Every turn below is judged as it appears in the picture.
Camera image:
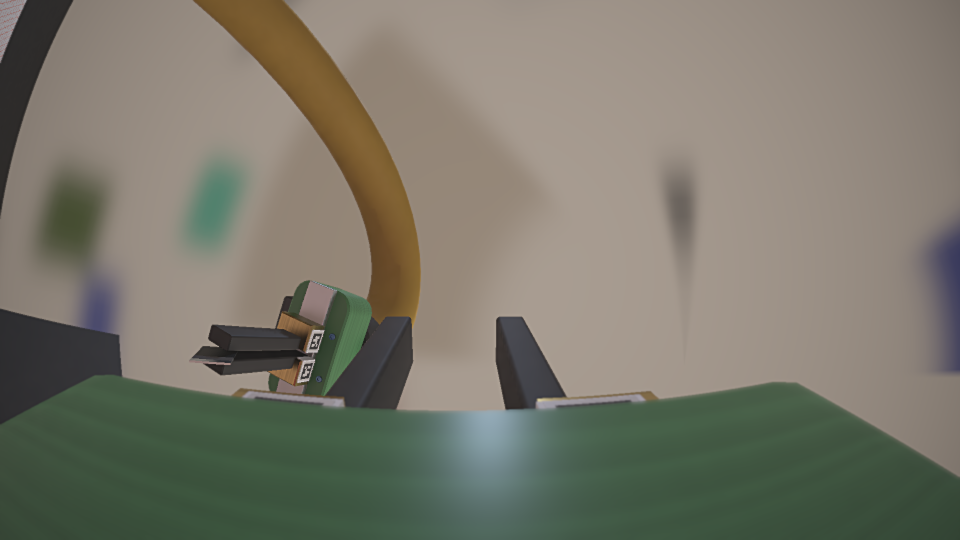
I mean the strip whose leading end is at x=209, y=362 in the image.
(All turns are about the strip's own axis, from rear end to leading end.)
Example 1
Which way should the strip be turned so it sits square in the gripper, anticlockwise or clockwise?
Clockwise
